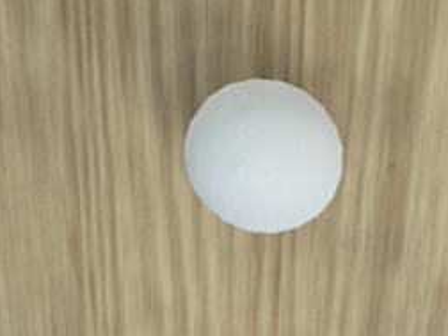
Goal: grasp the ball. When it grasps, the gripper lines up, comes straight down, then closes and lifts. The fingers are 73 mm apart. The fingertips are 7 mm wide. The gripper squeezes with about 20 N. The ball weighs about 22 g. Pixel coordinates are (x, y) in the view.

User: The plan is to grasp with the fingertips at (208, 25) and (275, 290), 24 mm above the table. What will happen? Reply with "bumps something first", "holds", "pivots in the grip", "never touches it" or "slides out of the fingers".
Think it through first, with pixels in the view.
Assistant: Way in: clear.
The fingers overlap it by 17 mm from their tips.
Width at the pads: 39 mm
Once gripped, the pads press on it about 15° from head-on.
Weight: about 22 g
Center of mass: (266, 157), 6 mm horizontally from the middle of where it's gripped
The pads can hold that.
Answer: holds
